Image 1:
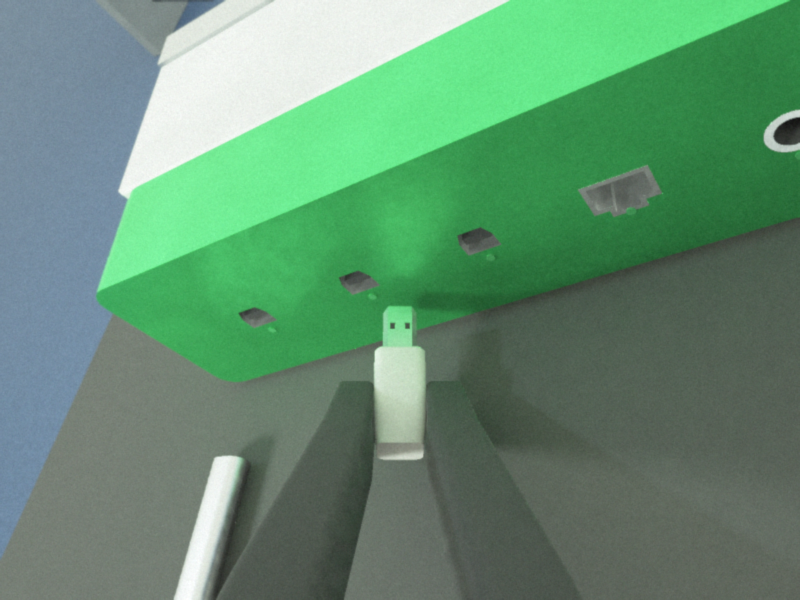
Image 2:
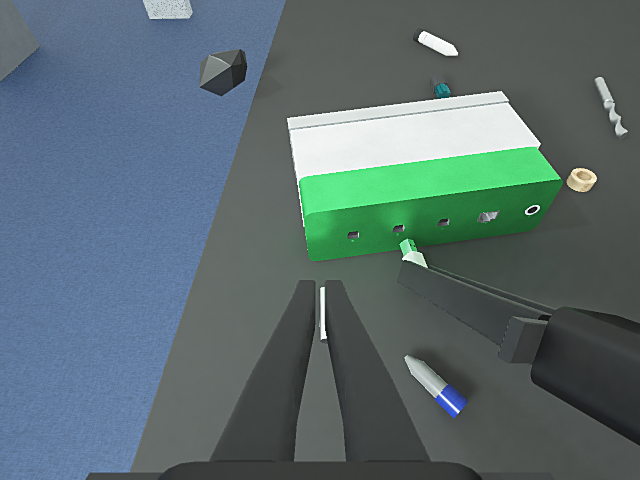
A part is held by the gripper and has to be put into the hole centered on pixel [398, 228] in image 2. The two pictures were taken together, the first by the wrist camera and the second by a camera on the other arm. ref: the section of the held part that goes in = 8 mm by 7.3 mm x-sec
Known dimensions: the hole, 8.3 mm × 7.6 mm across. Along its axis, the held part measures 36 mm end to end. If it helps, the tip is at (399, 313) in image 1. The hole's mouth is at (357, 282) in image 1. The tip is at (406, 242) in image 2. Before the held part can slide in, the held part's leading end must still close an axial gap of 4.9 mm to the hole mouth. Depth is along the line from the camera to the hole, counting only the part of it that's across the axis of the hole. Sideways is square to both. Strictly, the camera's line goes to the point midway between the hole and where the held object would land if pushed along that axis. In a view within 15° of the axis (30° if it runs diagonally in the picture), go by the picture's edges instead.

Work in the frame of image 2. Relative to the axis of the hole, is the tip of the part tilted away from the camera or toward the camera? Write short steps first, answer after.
If it were straight, the part would be seen about 55° from end-on
It's seen about 58° from end-on
Its rear end leans 58 - 55 = 3° away from the camera, so its tip points toward the camera
Answer: toward
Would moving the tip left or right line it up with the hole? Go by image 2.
left
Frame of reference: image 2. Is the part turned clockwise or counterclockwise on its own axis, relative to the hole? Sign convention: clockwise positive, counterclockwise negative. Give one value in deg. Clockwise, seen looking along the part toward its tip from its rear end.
33
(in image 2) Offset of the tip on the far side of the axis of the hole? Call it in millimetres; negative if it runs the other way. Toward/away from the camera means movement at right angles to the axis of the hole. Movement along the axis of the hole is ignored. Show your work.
Image 2: tip at (406, 242), hole at (398, 228)
Image 1: tip at (399, 313), hole at (357, 282)
Let g be the gap along the axis, d the offset away from image 2's camera, and s the offset to the right in image 2
s ≈ 2.2 mm
In image 2 it looks 11.0 mm out along the axis: 0.8 g + 0.6 d = 11.0
In image 1 it looks 11.1 mm across the axis (right is positive): 0.84 d + 0.55 s = 11.1
Solving: g = 4.9 mm, d = 11.8 mm
Answer: 11.8
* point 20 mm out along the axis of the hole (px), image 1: (350, 353)
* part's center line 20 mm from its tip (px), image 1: (399, 387)
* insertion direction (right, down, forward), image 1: [0.05, -0.82, 0.57]
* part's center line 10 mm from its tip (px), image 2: (411, 253)
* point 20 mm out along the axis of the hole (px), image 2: (406, 251)
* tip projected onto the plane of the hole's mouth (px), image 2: (404, 236)
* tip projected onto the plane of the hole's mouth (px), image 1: (401, 297)
